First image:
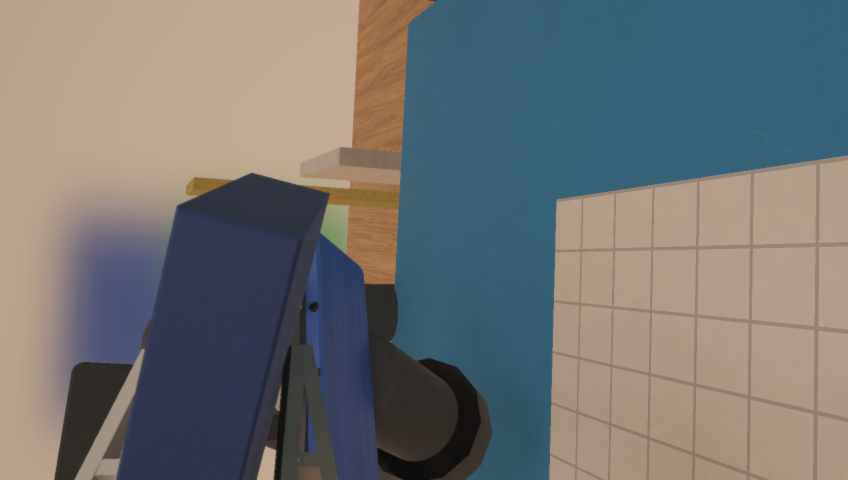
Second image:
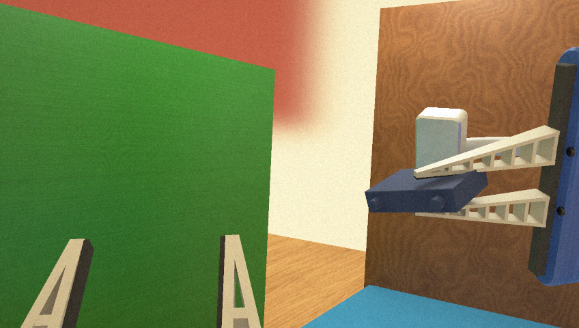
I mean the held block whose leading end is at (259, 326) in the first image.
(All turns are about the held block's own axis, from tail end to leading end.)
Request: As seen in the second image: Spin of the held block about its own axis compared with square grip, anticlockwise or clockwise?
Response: Anticlockwise
